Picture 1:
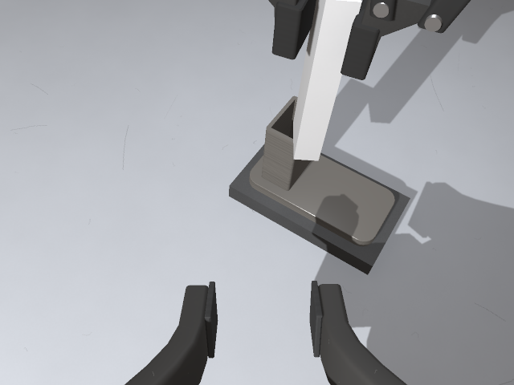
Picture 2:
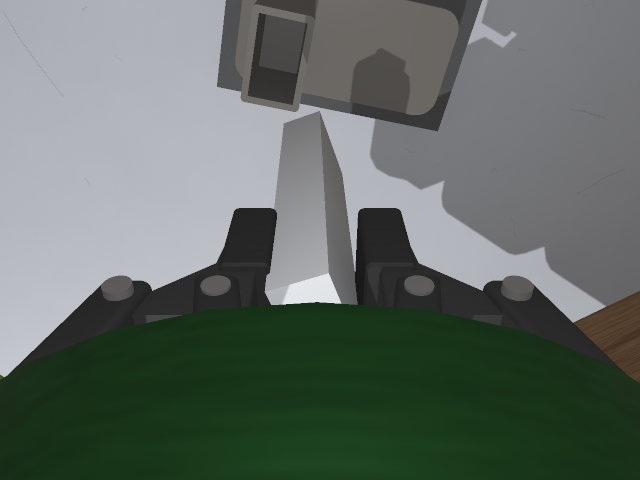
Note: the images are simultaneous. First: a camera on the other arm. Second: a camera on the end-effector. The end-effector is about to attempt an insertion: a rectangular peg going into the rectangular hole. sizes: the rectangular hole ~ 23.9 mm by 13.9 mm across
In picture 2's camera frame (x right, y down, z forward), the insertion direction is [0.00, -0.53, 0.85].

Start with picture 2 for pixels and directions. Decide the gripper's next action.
Twist the rectangular peg 31.0° clockwise, as seen from its tail end. Move the rectangular peg 13.8 mm left and 21.0 mm closer to the camera. Then slide it straight in.

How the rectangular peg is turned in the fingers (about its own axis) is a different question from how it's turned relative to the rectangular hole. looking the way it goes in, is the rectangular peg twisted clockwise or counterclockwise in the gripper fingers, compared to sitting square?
counterclockwise
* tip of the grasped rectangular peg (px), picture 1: (305, 141)
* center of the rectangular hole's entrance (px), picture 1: (295, 118)
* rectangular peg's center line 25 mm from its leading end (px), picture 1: (314, 102)
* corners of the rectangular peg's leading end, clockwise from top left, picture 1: (293, 123), (316, 125), (318, 160), (293, 159)
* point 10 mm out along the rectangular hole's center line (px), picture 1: (297, 104)
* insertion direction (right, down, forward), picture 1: [-0.05, 0.56, 0.83]
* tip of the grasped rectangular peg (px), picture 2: (313, 149)
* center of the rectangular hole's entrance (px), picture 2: (276, 61)
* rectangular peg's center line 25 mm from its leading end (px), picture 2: (314, 187)
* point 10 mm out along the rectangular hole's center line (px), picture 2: (274, 69)
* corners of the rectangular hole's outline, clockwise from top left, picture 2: (258, 12), (307, 23), (292, 105), (247, 95)
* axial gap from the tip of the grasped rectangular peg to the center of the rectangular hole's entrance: 12.1 mm
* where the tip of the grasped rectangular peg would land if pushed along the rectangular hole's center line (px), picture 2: (314, 134)
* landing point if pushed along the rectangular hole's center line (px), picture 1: (302, 158)
